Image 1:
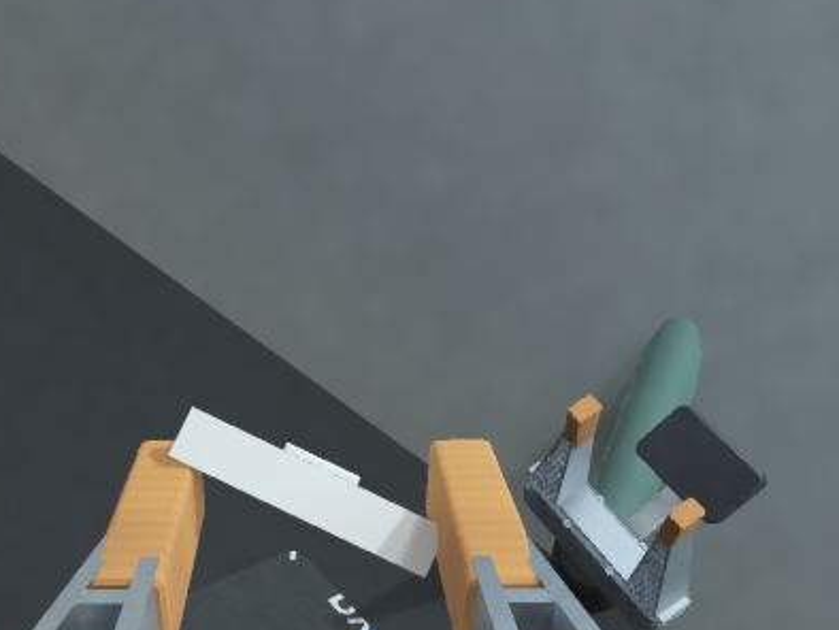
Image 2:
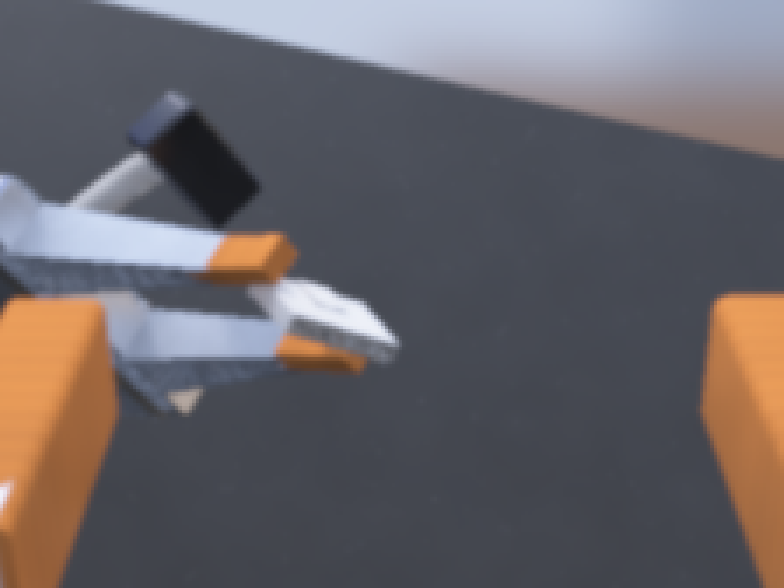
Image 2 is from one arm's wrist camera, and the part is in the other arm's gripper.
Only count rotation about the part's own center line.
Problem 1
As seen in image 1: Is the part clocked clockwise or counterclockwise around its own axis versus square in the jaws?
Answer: Clockwise
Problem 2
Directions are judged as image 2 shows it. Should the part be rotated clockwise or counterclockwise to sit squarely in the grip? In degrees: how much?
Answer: 25.8° clockwise
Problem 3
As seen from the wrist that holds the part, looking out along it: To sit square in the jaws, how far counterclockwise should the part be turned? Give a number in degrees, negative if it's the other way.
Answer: +25.8
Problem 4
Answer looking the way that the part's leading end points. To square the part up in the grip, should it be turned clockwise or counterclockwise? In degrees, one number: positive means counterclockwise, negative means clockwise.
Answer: +25.8
